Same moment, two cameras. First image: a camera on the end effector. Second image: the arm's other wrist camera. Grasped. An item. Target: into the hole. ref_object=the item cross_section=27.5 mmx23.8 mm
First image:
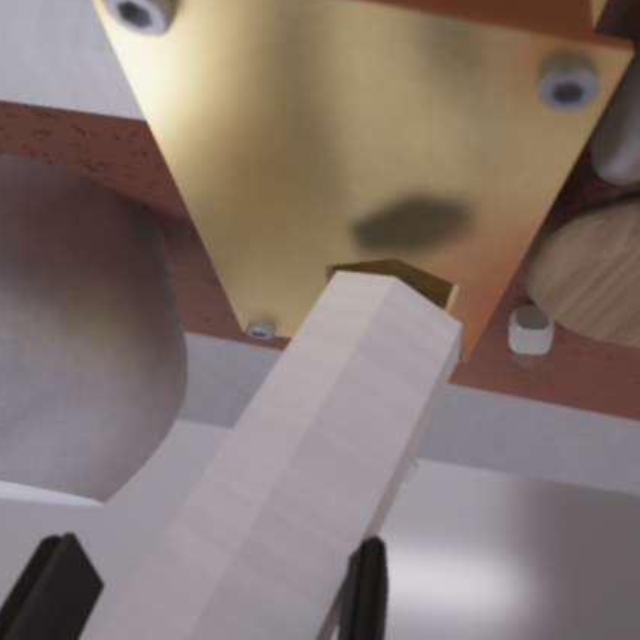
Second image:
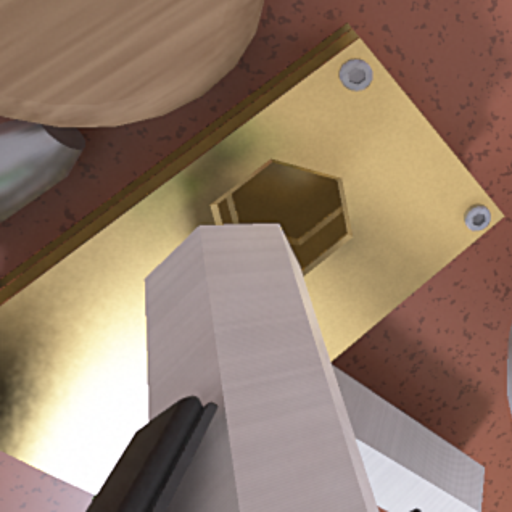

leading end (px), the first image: [399, 314]
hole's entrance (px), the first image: [390, 292]
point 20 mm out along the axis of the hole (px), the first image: [373, 392]
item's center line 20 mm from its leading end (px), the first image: [341, 421]
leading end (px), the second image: [228, 271]
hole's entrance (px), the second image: [285, 221]
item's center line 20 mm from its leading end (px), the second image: [243, 353]
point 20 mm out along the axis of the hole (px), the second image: [283, 270]
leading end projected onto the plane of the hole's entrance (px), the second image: [233, 249]
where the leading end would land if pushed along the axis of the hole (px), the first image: [407, 269]

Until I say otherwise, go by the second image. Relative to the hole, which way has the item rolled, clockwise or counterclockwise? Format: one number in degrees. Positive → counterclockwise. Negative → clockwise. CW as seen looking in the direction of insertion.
+7.7

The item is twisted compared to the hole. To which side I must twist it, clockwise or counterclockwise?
Clockwise

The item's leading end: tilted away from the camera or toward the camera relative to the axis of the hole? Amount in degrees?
toward, 13.2 degrees

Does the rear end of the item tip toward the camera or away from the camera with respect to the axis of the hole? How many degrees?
away, 13.2 degrees

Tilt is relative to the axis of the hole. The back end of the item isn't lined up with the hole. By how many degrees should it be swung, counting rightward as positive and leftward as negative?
-13.5°

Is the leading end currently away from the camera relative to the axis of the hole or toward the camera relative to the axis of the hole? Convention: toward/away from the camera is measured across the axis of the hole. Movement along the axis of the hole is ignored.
away

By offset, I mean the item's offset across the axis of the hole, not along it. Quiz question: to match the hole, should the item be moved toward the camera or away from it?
Toward it

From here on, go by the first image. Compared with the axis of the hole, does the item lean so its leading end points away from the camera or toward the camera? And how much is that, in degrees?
away, 0.4 degrees
